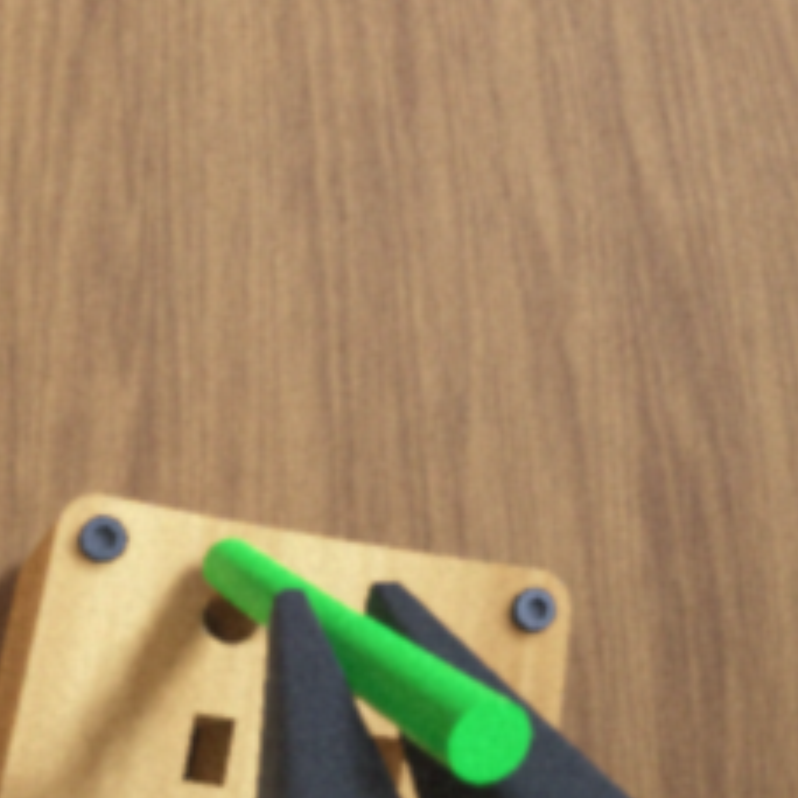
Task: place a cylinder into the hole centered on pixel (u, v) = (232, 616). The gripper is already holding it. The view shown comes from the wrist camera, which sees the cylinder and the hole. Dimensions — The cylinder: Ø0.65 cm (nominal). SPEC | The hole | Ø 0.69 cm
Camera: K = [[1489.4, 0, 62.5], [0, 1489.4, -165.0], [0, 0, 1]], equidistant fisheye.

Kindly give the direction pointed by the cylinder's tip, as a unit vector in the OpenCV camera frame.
[-0.17, 0.27, 0.95]
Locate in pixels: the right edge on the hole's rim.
[261, 615]
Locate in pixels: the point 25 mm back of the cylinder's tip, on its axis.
[298, 613]
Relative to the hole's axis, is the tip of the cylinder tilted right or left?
left
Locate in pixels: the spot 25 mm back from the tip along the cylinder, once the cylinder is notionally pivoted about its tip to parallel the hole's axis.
[290, 523]
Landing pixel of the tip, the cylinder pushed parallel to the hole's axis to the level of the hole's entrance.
[223, 568]
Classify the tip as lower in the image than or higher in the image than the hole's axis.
higher
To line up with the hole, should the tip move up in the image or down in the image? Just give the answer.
down
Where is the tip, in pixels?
[229, 564]
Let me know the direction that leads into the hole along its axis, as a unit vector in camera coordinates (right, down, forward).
[-0.14, 0.60, 0.79]
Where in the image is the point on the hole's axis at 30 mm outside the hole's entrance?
[308, 576]
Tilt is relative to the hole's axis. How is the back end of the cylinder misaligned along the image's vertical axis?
Tilted down
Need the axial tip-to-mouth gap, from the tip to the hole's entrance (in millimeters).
3.1
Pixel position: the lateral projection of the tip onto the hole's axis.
[239, 613]
